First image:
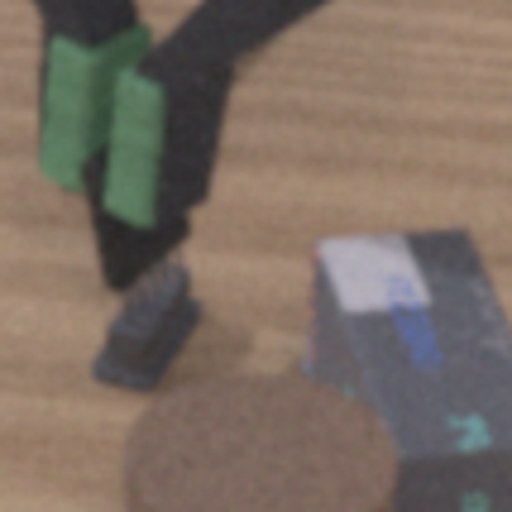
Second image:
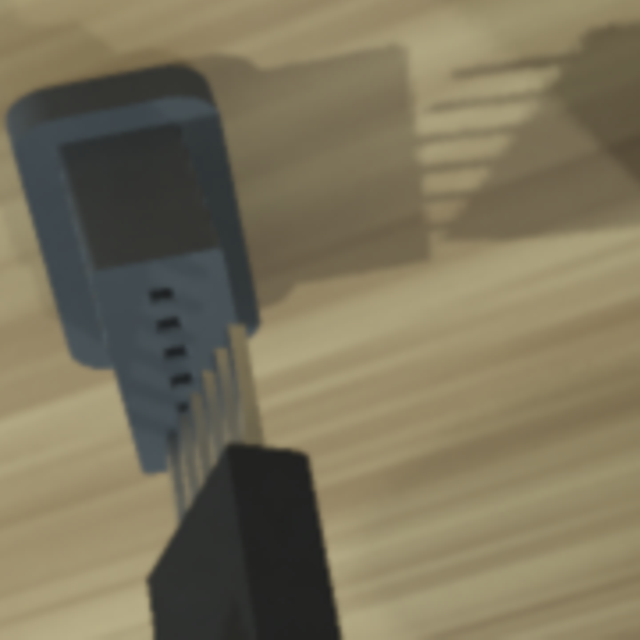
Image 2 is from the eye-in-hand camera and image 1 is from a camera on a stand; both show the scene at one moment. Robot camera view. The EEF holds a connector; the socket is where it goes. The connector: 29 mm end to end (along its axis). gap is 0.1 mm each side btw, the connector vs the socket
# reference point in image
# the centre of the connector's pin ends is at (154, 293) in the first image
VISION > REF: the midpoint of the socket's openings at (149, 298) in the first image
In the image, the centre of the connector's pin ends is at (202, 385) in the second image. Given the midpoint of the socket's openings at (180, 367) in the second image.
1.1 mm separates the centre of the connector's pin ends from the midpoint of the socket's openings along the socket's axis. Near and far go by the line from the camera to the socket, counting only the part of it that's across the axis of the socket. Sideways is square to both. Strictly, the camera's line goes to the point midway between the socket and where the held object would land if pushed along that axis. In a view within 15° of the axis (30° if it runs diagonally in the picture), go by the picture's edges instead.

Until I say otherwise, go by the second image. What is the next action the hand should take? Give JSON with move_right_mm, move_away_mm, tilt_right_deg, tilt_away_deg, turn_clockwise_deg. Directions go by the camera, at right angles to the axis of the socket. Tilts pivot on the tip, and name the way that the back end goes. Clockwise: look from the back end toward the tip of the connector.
{"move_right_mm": -0.8, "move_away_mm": 0.1, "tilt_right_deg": 9, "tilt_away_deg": -5, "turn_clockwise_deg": -18}
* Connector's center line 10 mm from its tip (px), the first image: (144, 239)
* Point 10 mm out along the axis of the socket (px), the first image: (151, 243)
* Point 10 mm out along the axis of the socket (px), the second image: (246, 581)
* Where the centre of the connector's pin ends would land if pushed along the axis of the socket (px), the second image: (195, 363)
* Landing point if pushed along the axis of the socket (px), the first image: (154, 299)
